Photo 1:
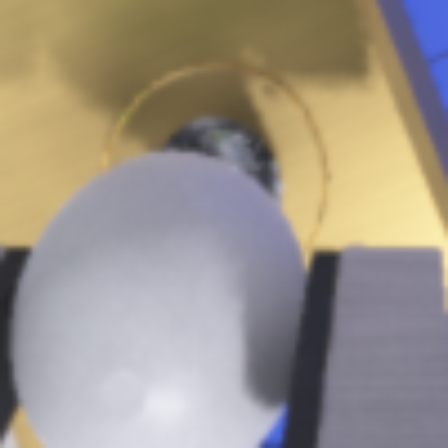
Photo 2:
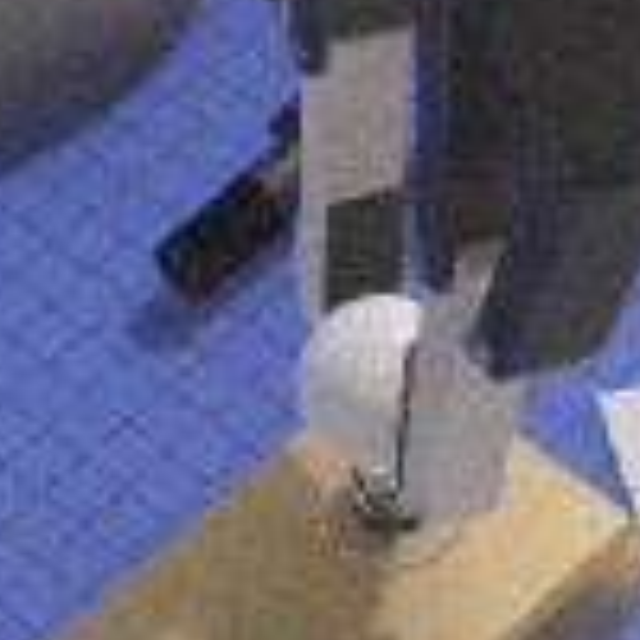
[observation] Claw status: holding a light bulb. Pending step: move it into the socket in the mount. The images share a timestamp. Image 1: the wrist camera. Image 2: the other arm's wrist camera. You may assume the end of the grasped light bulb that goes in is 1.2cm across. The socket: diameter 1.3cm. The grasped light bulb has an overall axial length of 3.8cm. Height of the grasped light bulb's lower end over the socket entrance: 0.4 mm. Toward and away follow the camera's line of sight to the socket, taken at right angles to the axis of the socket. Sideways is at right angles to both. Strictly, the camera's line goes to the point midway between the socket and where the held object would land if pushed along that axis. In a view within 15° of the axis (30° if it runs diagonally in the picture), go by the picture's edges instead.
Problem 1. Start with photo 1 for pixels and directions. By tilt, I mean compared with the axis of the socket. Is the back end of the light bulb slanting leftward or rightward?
It slants leftward.
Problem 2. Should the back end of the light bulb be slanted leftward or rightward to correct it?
It should be slanted rightward.
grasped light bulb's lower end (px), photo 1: (227, 186)
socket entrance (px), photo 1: (213, 184)
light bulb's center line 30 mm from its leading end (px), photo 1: (152, 337)
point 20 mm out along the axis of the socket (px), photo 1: (175, 276)
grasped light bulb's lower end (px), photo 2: (391, 489)
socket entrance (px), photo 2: (395, 497)
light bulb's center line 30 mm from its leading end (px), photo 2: (382, 367)
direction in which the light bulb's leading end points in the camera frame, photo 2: [0.00, 0.54, 0.84]
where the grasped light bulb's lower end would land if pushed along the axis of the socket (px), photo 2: (391, 490)
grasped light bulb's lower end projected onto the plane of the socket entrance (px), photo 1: (227, 184)
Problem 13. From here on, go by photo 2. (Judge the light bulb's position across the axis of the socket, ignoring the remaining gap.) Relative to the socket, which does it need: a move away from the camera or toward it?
toward
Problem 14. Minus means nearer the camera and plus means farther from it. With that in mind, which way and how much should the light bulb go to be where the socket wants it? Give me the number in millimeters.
-1 mm
